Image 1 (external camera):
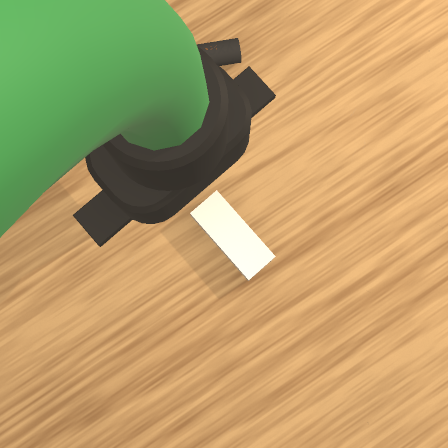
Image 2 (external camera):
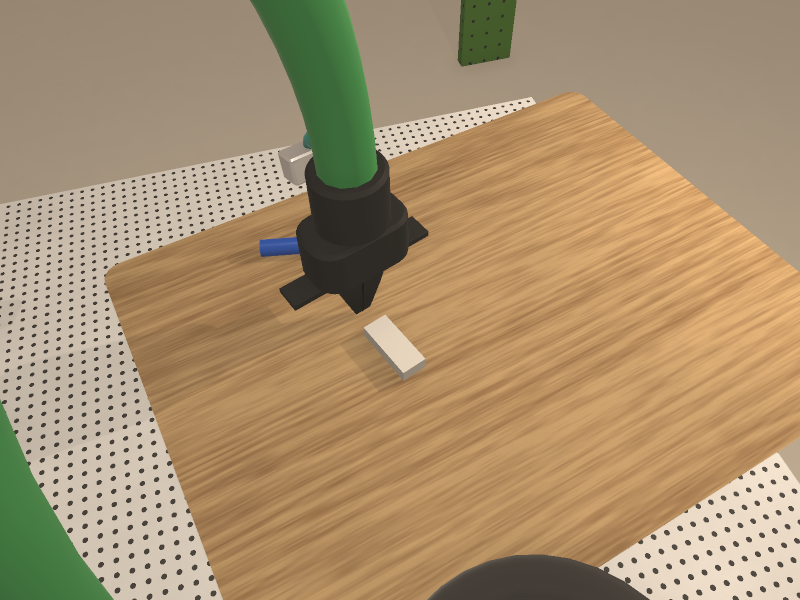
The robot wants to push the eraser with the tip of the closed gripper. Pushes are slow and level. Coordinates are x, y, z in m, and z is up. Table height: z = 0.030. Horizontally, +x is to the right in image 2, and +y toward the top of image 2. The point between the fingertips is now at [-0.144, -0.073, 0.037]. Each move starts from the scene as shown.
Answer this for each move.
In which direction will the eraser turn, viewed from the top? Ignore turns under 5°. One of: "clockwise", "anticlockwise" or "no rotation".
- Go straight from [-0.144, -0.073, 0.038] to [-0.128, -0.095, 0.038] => no rotation
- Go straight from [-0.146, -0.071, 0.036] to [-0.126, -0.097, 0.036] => no rotation
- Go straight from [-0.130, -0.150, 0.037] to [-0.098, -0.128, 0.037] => anticlockwise
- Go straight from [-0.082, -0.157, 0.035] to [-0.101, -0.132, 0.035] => no rotation
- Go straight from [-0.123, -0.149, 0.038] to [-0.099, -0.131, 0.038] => anticlockwise
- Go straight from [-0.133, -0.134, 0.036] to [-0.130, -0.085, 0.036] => clockwise
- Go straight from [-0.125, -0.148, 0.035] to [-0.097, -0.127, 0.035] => anticlockwise
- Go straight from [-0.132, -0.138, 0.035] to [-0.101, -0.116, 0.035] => anticlockwise
